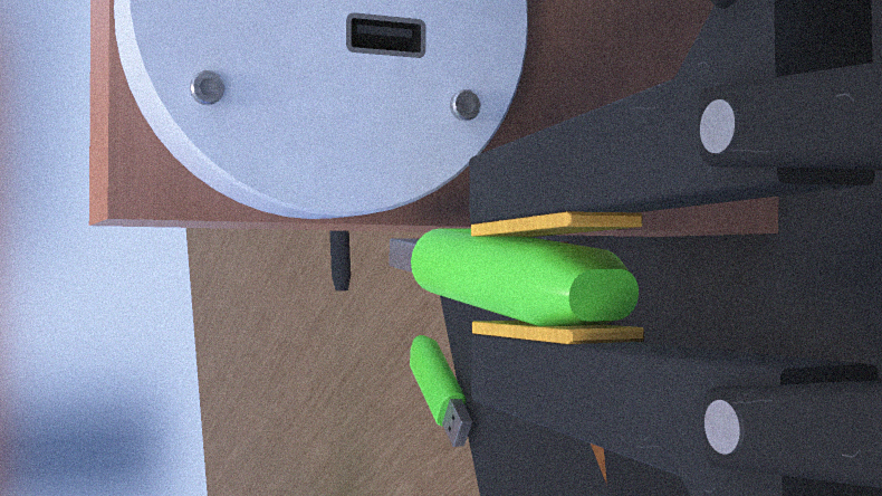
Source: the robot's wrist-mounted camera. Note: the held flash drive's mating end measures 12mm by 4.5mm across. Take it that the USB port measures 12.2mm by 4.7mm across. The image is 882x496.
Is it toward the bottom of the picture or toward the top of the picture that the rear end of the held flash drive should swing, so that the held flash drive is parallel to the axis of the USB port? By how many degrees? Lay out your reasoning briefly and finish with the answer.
Tip at (422, 252)
30 mm back along its center line: (519, 275)
If it were straight, that would be at (507, 251)
The difference has a component of 26.6 px toward the bottom of the picture
At about 7.28 px/mm, that's 26.6 / 7.28 = 3.7 mm
Its rear end leans asin(3.7 / 30) = 7° that way, so its tip points toward the top of the picture
Answer: up, 7°
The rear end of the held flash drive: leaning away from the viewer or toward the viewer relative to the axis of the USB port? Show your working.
Tip at (422, 252)
30 mm back along its center line: (519, 275)
If it were straight, that would be at (507, 251)
The difference has a component of 6.4 px away from the viewer
At about 6.64 px/mm, that's 6.4 / 6.64 = 1.0 mm
Its rear end leans asin(1.0 / 30) = 2° that way, so its tip points toward the viewer
Answer: away
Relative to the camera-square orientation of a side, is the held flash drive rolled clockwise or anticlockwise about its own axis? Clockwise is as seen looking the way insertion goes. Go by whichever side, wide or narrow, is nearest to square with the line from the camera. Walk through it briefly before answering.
Across its tip, its midline runs from (421, 265) to (422, 238)
Square to the camera, that would run from (418, 265) to (425, 238)
So it's rolled about 12° anticlockwise
Answer: anticlockwise
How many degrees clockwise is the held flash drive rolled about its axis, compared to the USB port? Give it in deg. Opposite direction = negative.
-1
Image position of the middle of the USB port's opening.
(386, 35)
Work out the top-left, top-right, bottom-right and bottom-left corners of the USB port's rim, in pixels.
(351, 17), (421, 24), (420, 53), (351, 47)
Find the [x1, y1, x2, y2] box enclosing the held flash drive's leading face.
[388, 238, 455, 265]
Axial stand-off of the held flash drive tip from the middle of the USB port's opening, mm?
2.6 mm
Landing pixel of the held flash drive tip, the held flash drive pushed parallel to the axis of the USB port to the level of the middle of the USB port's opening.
(416, 252)
